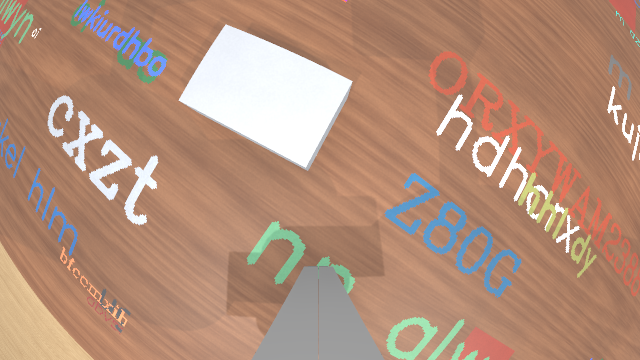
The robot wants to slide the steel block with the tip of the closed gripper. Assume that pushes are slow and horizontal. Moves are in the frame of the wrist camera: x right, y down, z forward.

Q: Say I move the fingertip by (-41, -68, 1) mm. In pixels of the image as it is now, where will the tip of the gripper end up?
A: (218, 104)

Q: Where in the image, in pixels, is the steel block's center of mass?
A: (266, 97)

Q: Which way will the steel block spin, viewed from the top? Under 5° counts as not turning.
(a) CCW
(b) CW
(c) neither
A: b

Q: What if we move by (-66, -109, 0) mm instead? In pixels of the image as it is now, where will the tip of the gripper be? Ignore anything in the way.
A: (175, 23)

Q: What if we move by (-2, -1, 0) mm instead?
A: (314, 271)
